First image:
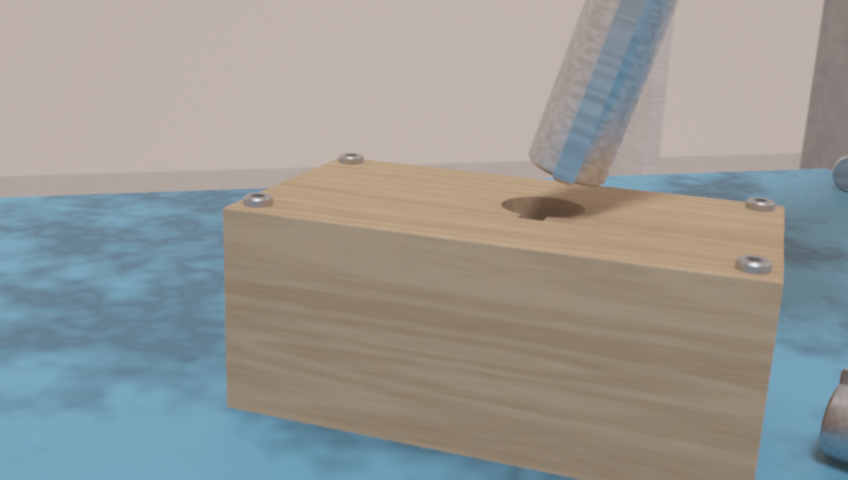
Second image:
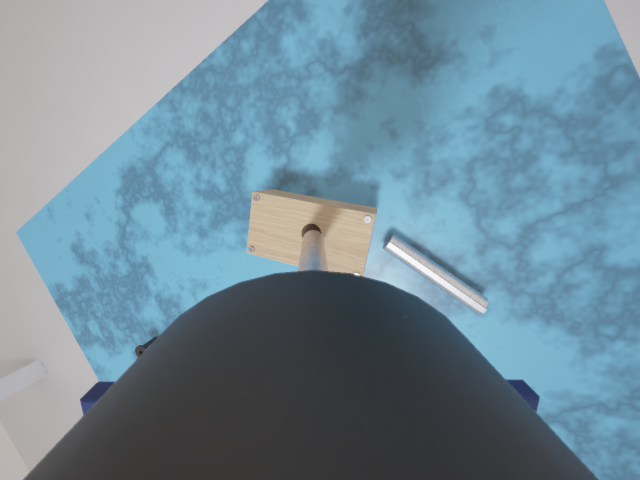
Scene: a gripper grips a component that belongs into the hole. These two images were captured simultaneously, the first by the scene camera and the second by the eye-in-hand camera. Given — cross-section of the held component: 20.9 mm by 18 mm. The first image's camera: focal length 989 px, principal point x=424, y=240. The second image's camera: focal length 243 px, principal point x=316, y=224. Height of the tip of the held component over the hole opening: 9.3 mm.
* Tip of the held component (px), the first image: x=565, y=171
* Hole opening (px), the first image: x=543, y=206
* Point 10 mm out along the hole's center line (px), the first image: x=546, y=163
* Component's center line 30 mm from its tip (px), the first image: x=616, y=40
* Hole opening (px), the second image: x=311, y=233
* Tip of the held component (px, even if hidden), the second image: x=313, y=240
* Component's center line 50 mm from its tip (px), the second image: x=313, y=260
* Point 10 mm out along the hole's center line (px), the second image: x=307, y=236
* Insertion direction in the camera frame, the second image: [0.27, -0.17, 0.95]
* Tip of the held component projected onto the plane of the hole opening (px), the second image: x=316, y=237
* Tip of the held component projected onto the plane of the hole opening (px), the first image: x=561, y=211

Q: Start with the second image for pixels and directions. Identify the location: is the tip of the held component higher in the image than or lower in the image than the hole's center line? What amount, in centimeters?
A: Lower, 0.3 cm

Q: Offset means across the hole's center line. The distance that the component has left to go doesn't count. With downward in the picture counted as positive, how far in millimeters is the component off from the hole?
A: +3 mm

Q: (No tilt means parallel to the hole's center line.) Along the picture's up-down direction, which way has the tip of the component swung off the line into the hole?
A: Upward

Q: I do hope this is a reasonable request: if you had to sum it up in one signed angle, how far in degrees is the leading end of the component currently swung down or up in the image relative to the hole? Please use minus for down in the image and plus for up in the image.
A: +2°

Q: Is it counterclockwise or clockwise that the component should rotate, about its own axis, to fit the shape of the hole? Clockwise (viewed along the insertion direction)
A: Clockwise

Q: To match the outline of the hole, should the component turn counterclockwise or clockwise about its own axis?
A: Clockwise

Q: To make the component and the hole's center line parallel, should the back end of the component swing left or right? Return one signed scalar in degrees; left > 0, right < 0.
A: 16

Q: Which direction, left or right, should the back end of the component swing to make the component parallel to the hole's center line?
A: Left

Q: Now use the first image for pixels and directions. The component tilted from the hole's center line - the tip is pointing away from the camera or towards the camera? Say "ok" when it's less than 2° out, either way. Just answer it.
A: Away

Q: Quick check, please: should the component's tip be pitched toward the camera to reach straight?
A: Yes
